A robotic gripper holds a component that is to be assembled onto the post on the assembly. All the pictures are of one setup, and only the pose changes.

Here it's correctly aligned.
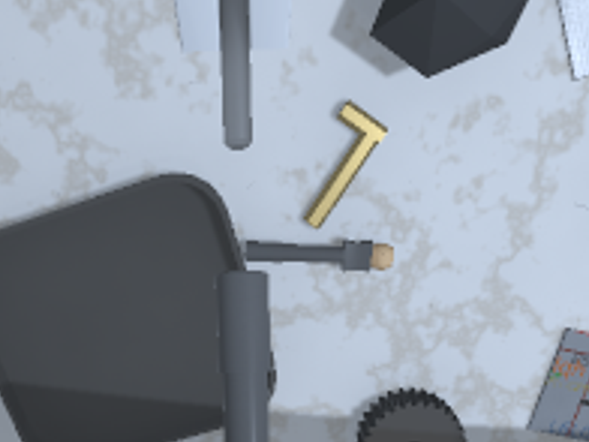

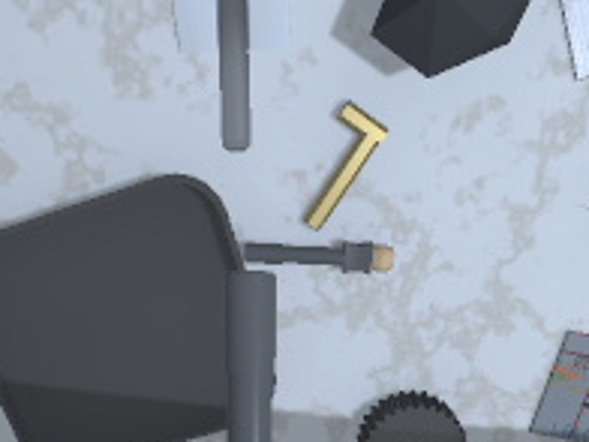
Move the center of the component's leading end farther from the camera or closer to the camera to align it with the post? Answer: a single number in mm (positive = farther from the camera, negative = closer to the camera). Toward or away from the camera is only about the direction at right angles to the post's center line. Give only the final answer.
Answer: -3
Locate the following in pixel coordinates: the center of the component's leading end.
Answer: [249, 273]
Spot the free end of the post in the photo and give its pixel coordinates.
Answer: [236, 149]
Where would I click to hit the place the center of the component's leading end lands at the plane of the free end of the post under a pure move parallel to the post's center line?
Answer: [245, 154]
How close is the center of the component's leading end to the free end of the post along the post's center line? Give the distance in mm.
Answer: 21 mm

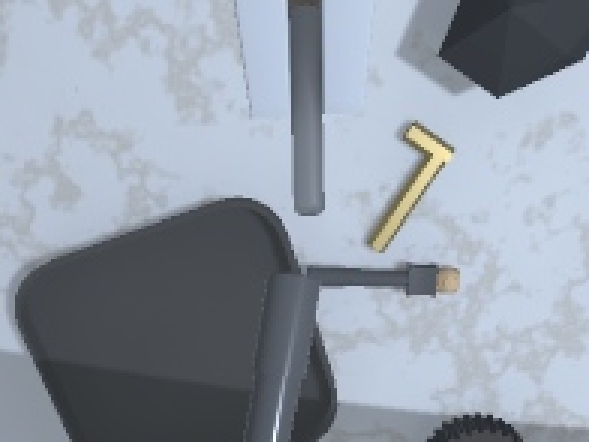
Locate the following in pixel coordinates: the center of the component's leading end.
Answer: [294, 275]
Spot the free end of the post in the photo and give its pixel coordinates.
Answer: [309, 214]
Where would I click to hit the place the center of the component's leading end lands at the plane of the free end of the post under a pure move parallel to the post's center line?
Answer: [293, 221]
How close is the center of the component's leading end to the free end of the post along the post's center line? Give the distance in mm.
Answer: 10 mm

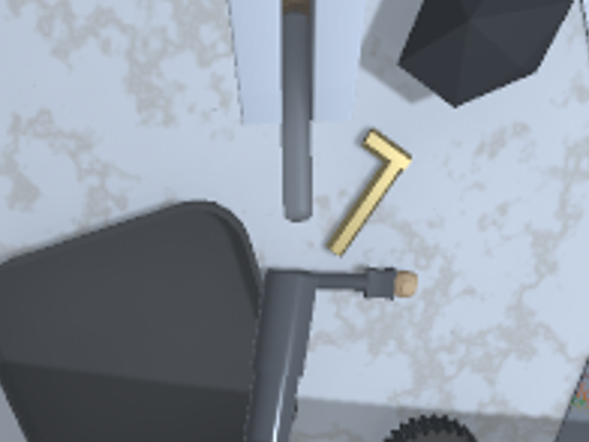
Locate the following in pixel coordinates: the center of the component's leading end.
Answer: [291, 275]
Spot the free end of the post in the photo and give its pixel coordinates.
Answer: [298, 220]
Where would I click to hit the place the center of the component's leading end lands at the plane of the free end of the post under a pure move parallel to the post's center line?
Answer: [290, 224]
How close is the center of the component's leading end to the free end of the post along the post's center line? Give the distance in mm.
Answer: 9 mm

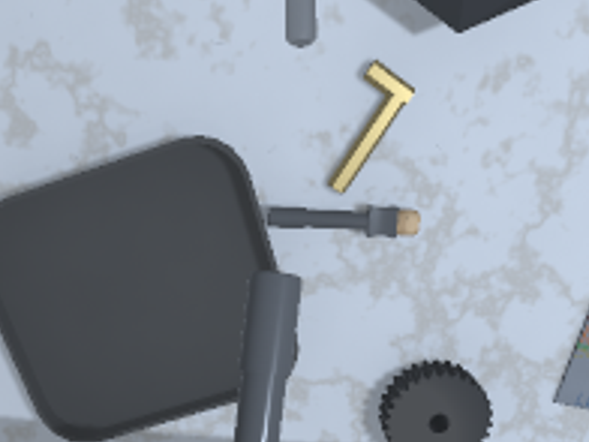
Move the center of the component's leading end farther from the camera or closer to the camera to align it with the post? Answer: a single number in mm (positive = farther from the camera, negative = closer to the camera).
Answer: -7
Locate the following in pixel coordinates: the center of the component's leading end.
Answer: [276, 275]
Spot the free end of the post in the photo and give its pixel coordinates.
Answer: [301, 43]
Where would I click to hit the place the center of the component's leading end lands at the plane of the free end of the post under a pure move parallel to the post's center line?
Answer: [270, 62]
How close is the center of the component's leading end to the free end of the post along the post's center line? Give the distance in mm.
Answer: 38 mm
